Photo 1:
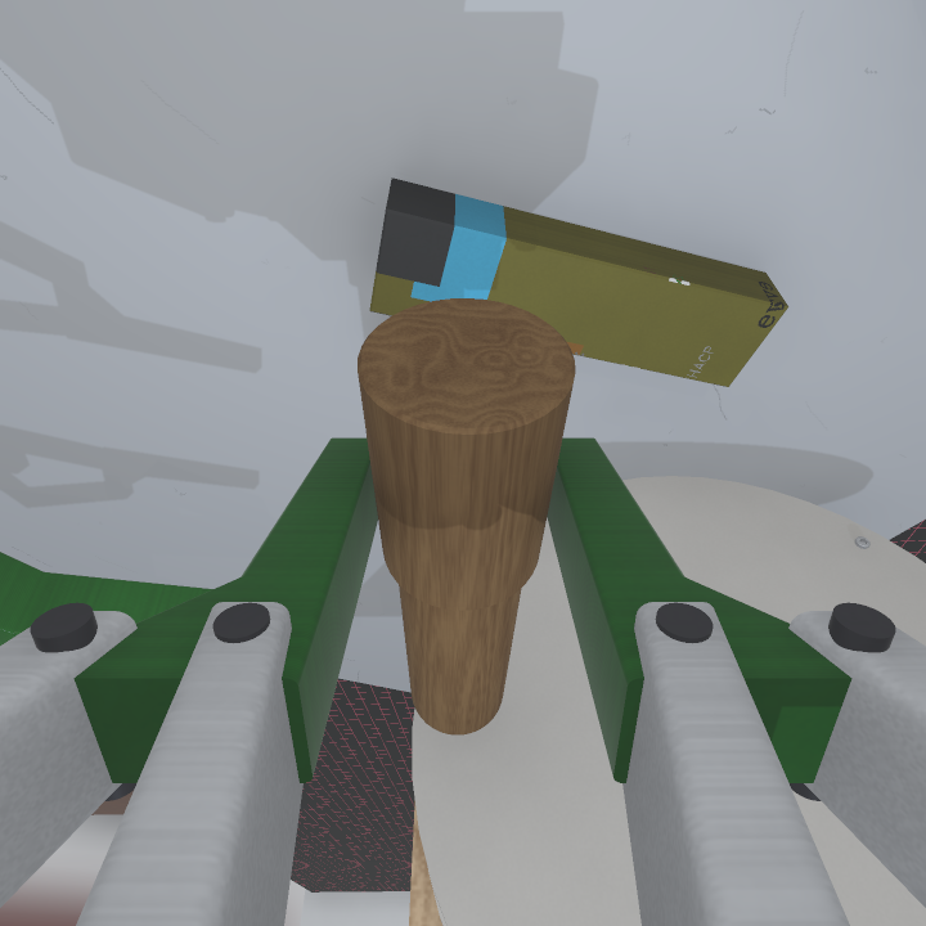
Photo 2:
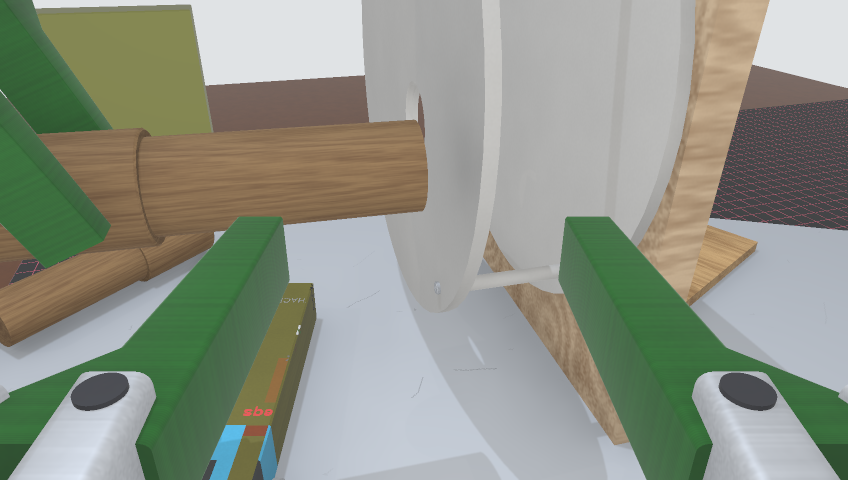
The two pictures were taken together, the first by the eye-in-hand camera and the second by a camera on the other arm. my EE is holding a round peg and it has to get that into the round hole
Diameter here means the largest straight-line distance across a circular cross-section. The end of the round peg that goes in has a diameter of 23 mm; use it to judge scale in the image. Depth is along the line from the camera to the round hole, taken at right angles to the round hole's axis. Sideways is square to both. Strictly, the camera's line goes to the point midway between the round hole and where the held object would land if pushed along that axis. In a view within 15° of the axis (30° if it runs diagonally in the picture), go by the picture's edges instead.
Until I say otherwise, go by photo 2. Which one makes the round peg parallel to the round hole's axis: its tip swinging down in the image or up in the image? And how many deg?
0.3 degrees up
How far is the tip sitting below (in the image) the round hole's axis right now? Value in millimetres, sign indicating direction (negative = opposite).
+13
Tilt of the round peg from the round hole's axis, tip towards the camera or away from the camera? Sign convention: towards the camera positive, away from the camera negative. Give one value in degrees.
+1.0
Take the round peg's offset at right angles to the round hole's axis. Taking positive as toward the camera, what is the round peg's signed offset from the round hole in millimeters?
+54 mm
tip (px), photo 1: (457, 687)
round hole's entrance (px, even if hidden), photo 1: (662, 684)
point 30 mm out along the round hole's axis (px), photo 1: (693, 632)
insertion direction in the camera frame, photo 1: [0.00, 0.68, 0.73]
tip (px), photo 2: (417, 166)
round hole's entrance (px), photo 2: (414, 122)
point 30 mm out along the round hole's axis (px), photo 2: (327, 128)
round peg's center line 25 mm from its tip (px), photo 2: (317, 174)
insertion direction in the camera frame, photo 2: [0.97, -0.11, 0.23]
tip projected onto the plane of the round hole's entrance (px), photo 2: (466, 161)
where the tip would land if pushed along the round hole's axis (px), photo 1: (457, 707)
